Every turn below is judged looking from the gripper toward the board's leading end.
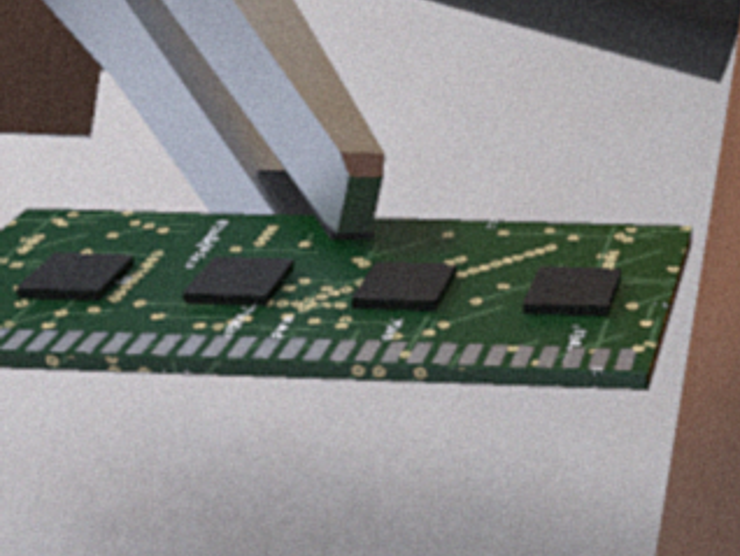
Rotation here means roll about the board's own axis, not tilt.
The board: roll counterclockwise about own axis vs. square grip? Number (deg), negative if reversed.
-16.7
